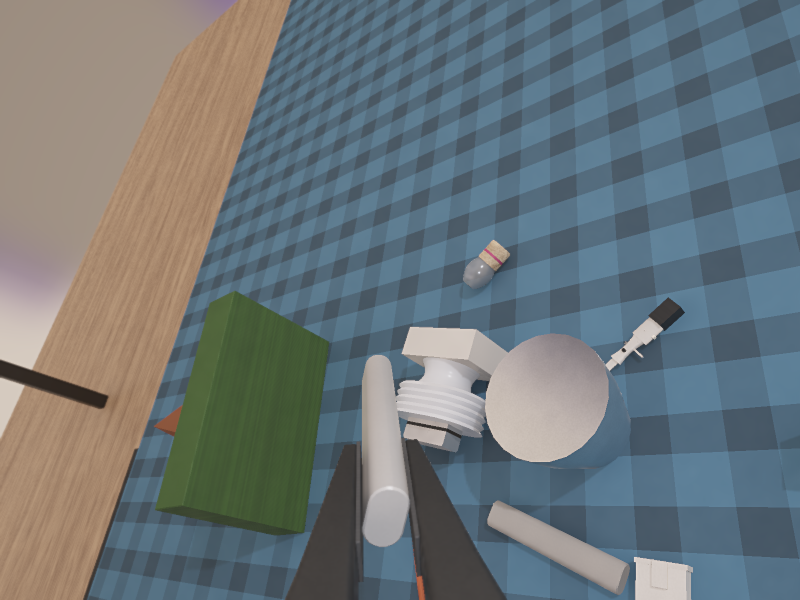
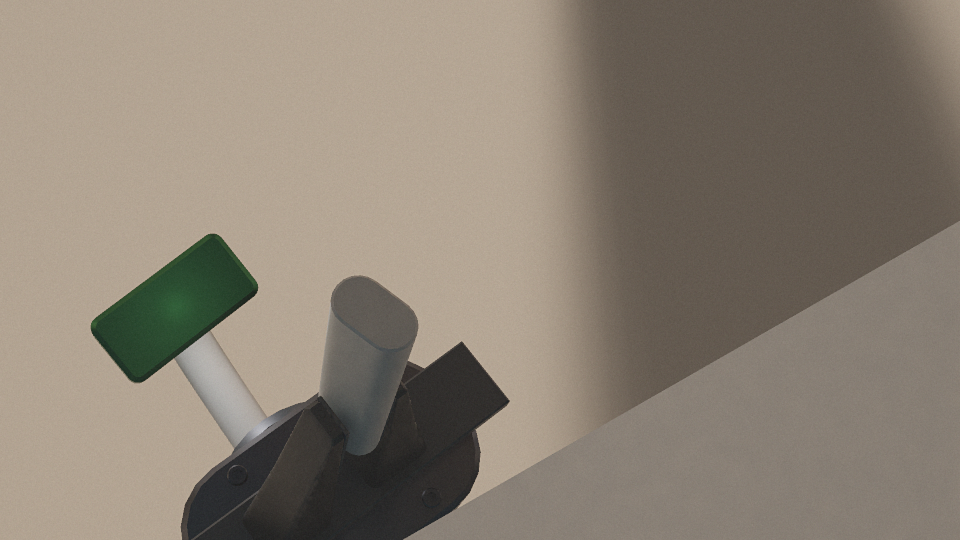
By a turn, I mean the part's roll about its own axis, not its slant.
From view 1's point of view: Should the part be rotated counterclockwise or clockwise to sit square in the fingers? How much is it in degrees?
Counterclockwise, 15 degrees
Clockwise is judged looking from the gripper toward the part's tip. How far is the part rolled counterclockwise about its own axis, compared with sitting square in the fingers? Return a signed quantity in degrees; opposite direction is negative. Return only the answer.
-15
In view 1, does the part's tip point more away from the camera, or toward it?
Away
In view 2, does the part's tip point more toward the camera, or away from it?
Toward
